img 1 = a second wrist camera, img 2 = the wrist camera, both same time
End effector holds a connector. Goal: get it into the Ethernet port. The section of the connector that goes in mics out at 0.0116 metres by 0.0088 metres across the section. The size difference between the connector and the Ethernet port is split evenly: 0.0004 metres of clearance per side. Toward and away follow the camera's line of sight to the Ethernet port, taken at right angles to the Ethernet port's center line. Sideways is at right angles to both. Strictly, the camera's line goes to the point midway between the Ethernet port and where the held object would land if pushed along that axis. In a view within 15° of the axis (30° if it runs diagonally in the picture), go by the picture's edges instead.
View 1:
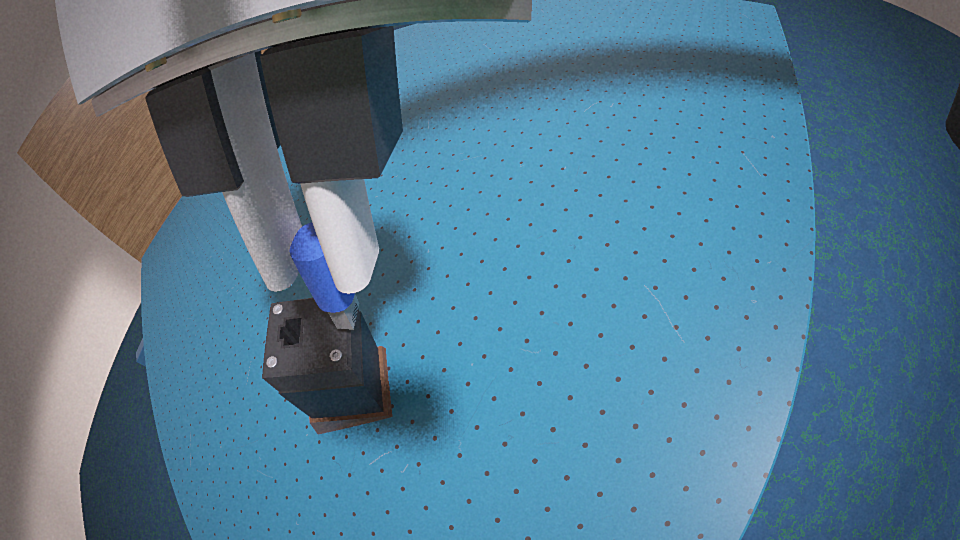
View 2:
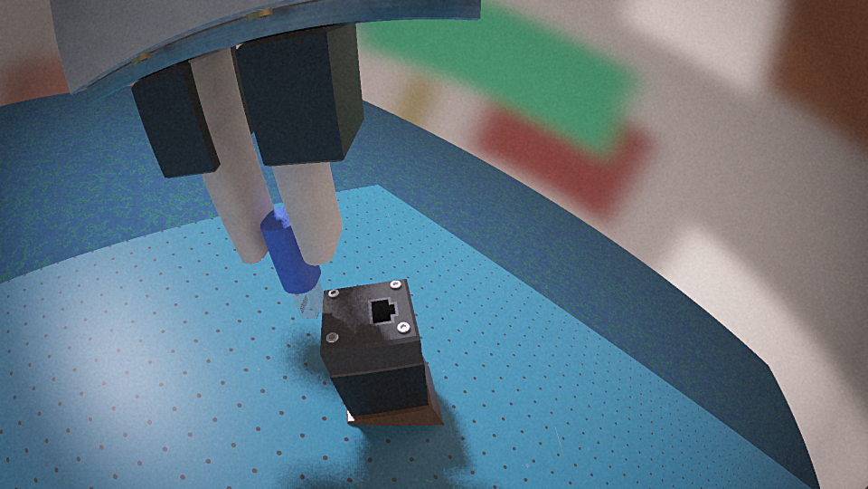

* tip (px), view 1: (348, 316)
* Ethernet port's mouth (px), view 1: (292, 331)
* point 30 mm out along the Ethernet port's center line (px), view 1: (260, 288)
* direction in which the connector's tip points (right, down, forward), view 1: [-0.03, 0.63, 0.77]
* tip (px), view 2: (313, 308)
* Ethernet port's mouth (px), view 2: (380, 311)
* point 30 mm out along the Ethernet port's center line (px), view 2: (369, 251)
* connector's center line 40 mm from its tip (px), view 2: (283, 221)
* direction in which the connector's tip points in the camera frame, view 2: [0.03, 0.82, 0.57]
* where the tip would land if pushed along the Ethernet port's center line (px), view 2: (317, 319)
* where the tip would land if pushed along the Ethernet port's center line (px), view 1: (352, 324)
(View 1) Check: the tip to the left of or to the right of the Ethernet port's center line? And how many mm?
right, 22 mm
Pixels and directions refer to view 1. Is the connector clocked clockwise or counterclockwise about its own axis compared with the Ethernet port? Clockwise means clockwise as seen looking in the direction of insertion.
clockwise
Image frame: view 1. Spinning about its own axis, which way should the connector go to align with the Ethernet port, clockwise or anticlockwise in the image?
It should go anticlockwise.
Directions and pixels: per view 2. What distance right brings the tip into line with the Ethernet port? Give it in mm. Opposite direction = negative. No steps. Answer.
+26
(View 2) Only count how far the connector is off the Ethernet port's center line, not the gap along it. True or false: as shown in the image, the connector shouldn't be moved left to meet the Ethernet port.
True
